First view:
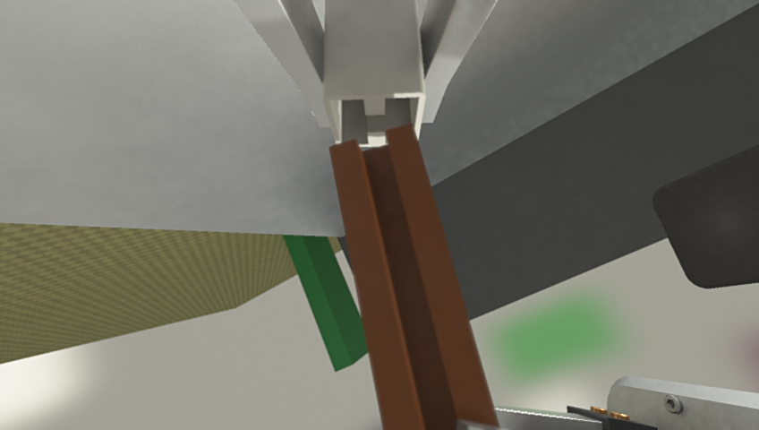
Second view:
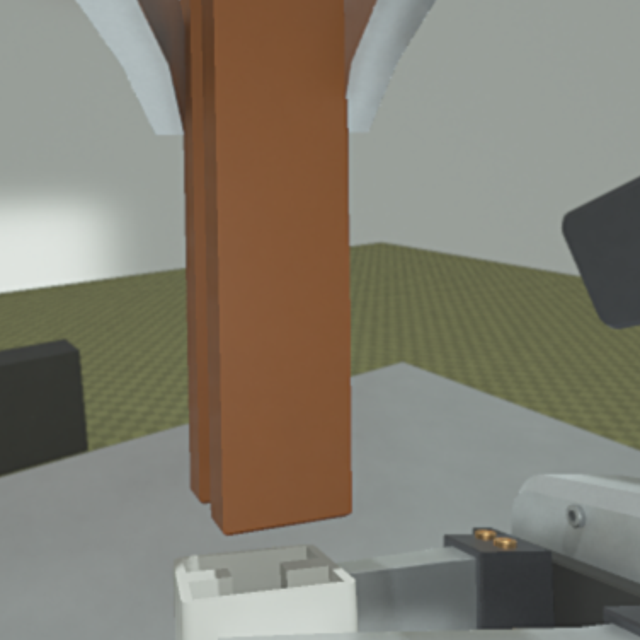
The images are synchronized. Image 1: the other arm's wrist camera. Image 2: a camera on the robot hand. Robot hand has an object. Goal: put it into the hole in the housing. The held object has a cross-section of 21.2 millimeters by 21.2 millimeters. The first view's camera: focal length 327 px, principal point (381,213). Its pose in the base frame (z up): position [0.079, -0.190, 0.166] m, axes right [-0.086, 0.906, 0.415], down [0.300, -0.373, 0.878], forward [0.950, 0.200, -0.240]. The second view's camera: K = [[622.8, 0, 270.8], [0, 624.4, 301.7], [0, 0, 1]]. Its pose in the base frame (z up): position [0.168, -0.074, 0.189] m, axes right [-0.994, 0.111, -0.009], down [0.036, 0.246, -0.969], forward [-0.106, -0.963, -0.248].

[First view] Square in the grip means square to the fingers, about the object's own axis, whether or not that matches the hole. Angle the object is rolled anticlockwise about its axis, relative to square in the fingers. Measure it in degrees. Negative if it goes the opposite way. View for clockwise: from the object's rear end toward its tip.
21

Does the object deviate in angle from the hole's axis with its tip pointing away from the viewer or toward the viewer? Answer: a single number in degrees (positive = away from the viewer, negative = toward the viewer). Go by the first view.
0

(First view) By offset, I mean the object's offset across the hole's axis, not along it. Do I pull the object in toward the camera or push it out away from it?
Push it out away from the camera, 2.1 mm.

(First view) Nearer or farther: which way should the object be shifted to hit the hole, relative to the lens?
Farther

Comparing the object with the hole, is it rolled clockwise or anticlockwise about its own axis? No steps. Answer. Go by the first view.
anticlockwise

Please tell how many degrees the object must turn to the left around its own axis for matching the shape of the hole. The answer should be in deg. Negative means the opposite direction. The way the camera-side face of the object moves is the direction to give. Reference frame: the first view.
-9

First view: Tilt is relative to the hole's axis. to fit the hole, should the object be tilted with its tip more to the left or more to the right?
right

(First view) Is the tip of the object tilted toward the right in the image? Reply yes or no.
no
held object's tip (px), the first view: (377,152)
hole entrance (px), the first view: (375,123)
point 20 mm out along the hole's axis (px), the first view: (378,188)
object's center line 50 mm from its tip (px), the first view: (423,344)
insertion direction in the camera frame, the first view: [-0.04, -0.95, 0.30]
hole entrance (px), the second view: (256,569)
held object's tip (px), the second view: (266,505)
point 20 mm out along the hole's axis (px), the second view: (251,445)
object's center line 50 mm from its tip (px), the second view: (261,205)
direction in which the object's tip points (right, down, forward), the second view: [0.01, 1.00, 0.04]
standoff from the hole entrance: 1.01 cm
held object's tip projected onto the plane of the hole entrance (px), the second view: (269,568)
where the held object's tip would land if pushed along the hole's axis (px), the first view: (376,119)

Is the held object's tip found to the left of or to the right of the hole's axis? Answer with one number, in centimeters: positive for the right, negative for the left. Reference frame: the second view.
0.21

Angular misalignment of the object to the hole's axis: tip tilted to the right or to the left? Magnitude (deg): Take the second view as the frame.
left, 2°
